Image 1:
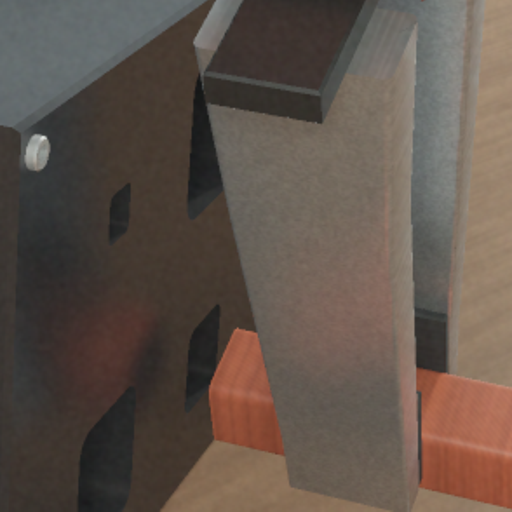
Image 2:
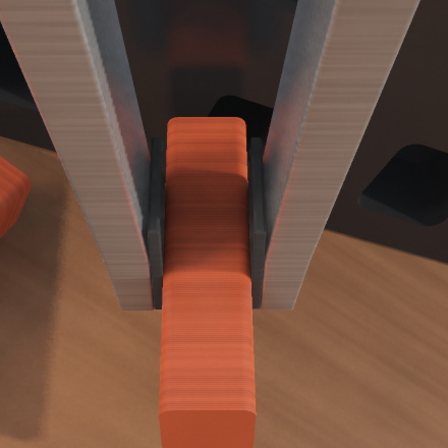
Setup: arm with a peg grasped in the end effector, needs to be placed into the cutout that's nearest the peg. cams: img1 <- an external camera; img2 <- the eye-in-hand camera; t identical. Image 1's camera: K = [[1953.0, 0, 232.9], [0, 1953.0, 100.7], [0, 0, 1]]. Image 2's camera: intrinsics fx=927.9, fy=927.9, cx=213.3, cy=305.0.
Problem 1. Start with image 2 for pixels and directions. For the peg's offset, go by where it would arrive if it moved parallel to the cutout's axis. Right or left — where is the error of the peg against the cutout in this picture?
Left
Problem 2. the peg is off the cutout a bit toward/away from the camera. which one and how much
toward, 4.3 mm
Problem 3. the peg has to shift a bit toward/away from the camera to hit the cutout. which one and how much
away, 4.3 mm
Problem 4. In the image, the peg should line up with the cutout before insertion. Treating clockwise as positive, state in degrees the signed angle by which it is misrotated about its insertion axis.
-24°
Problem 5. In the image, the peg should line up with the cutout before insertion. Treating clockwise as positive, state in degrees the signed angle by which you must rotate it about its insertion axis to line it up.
+24°
